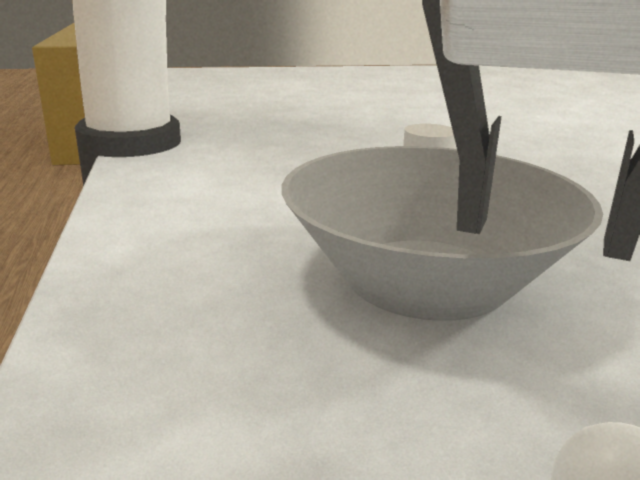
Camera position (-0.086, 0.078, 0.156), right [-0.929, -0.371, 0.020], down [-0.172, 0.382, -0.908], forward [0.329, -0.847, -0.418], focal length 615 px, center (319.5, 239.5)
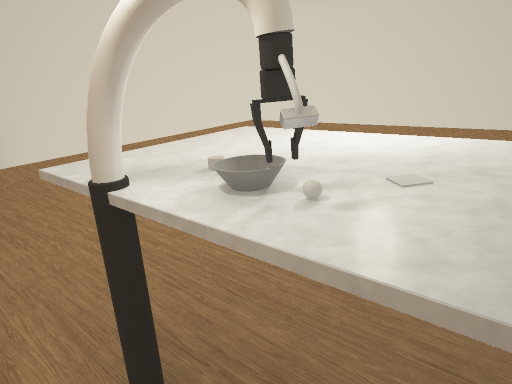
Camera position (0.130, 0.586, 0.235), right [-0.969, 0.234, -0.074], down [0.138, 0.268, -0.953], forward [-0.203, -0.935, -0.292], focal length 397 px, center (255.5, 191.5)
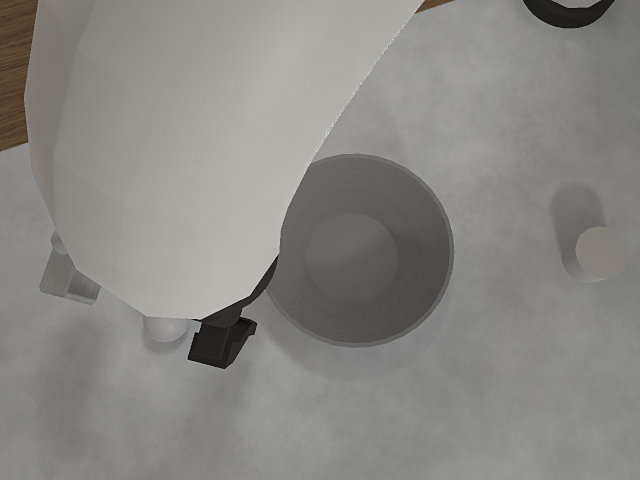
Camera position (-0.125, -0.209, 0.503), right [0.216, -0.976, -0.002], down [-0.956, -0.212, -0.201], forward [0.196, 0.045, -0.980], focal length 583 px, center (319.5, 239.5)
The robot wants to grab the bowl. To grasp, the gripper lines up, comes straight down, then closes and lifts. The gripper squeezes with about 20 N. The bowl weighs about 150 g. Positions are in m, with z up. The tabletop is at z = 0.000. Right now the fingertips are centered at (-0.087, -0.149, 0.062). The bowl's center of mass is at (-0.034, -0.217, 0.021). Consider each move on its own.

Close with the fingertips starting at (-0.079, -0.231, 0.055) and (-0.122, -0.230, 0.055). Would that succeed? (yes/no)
no

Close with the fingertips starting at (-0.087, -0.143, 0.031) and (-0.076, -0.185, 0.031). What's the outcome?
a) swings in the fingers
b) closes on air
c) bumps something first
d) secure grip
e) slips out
a

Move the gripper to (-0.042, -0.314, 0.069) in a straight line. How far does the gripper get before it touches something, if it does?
All the way

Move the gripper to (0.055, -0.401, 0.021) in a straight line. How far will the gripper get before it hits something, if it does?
About 0.133 m
